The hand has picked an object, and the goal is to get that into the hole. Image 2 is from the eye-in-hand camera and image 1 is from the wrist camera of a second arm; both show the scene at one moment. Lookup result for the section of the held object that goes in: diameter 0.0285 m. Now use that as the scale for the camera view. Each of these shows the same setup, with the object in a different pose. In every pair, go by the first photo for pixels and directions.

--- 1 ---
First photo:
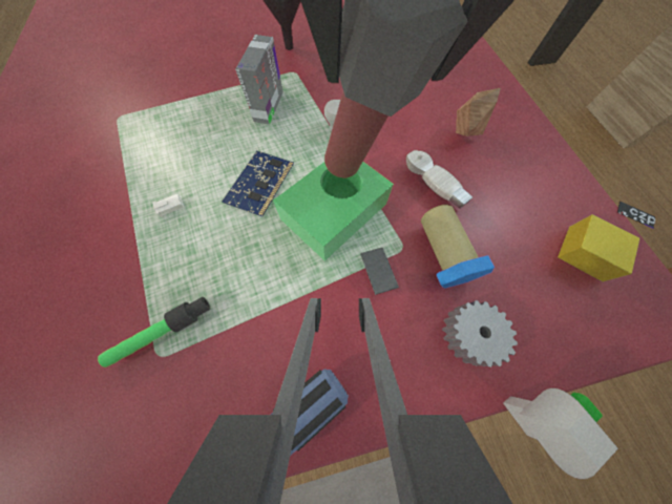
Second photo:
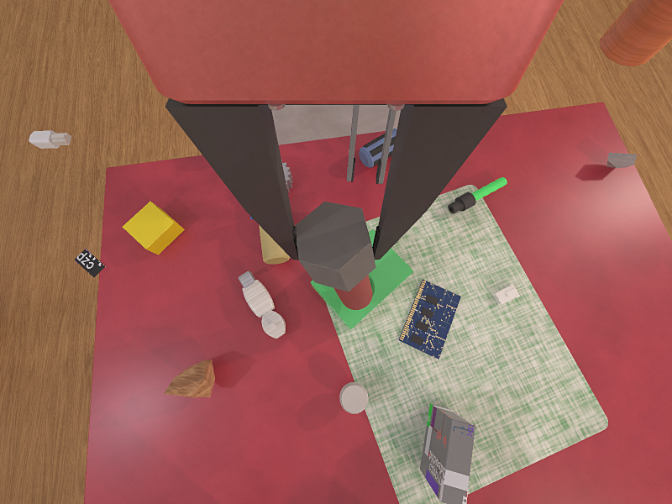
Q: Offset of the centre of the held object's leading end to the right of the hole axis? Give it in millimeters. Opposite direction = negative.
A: -0.5

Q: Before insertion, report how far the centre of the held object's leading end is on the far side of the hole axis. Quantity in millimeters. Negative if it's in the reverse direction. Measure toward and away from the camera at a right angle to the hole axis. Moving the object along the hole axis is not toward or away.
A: 8.0

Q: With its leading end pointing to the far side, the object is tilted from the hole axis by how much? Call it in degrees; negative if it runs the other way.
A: 9

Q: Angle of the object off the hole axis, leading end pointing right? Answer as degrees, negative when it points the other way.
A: -12

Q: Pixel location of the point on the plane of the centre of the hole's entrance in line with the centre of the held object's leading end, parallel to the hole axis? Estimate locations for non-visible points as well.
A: (341, 173)

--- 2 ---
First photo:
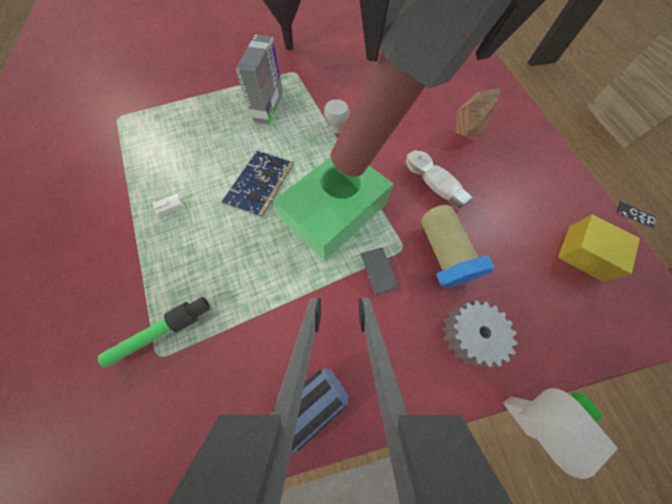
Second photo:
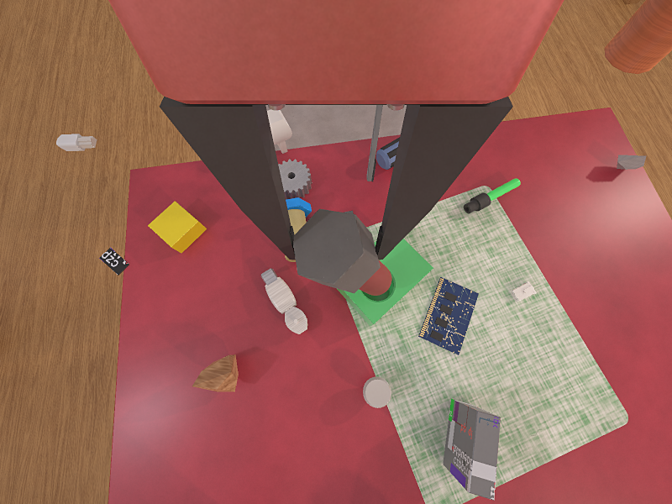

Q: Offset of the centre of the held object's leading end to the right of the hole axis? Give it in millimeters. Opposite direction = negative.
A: 4.0

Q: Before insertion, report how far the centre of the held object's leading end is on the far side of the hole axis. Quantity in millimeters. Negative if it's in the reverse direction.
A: 1.0

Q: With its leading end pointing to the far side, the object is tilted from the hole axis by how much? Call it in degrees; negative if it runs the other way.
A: -4

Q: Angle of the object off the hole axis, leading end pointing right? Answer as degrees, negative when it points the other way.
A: -22

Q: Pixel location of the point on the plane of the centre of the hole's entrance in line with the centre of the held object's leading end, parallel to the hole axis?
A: (346, 180)

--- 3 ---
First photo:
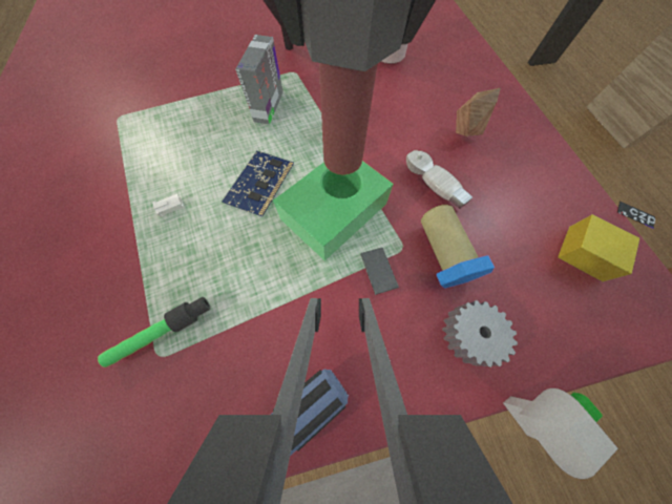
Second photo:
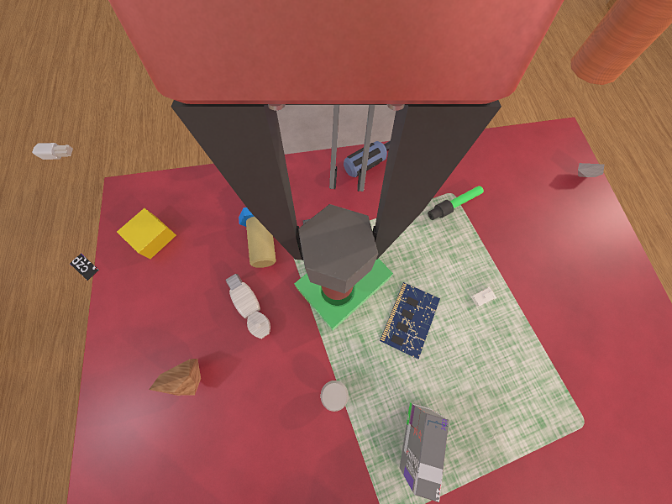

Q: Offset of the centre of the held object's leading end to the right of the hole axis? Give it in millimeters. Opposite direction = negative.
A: 0.0

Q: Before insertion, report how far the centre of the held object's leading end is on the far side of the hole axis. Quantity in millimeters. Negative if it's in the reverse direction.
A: 0.6

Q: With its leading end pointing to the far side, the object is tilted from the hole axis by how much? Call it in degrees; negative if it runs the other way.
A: 0

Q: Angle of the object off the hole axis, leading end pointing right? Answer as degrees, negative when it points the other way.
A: 0

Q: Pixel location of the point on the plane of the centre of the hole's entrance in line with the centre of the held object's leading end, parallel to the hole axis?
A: (341, 180)
